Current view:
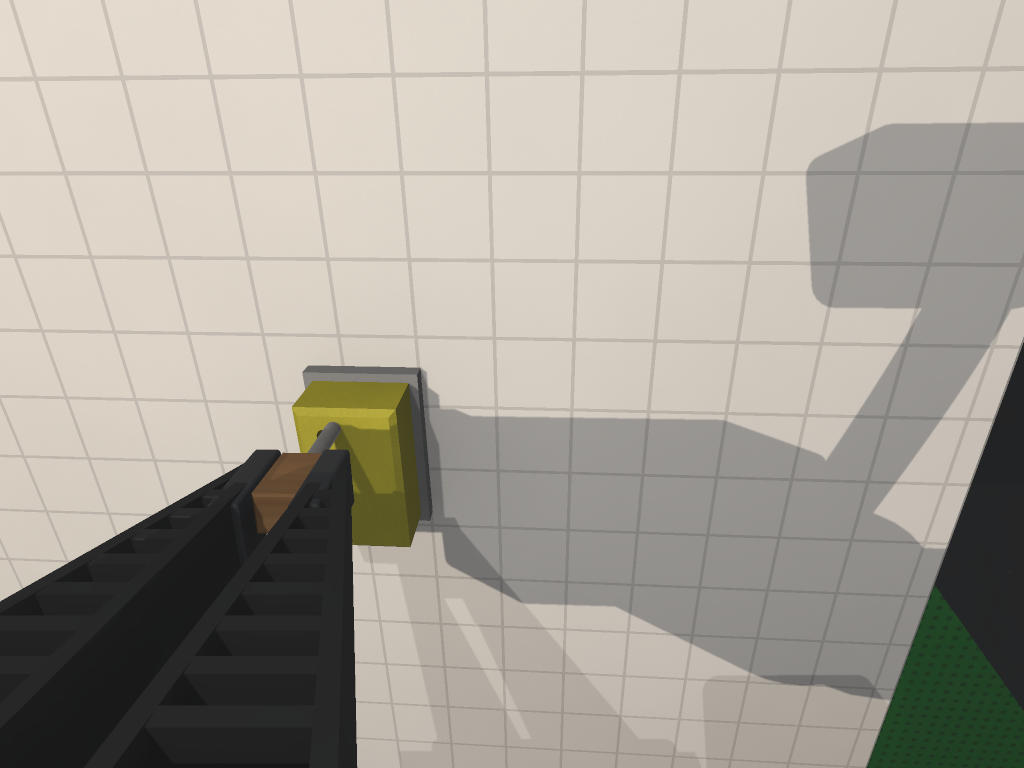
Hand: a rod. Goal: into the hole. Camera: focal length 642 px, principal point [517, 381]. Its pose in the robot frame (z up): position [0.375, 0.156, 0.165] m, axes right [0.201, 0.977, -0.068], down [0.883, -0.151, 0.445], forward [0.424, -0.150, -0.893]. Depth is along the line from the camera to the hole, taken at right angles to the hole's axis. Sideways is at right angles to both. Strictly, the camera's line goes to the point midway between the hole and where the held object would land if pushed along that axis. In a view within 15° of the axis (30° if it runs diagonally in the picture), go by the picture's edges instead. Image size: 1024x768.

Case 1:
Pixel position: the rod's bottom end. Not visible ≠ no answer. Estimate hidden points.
[333, 428]
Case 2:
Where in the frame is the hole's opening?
[324, 436]
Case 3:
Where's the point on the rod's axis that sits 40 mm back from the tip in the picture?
[280, 508]
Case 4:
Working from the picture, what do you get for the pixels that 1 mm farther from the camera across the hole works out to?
3.1
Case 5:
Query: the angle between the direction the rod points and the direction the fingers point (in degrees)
0°
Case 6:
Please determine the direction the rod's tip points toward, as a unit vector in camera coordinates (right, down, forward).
[0.00, -0.34, 0.94]
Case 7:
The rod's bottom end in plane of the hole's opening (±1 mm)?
yes
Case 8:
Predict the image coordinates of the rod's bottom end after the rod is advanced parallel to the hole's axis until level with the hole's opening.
[333, 428]
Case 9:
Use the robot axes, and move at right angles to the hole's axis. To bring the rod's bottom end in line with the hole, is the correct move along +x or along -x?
+x
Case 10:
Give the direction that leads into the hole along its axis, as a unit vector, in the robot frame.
[0.00, 0.00, -1.00]
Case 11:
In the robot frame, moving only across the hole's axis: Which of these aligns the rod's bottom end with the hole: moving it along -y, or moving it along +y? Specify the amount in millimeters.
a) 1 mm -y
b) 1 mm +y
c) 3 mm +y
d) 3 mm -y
d
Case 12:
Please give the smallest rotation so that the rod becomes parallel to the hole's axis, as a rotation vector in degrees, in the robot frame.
[5, 6, 0]
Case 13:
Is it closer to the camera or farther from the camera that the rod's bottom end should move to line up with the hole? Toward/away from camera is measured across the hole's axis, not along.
farther
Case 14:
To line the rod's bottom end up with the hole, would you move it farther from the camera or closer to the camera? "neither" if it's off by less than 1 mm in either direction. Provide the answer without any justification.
farther
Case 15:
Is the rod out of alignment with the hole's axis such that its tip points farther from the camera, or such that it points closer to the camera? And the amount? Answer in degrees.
farther, 8°
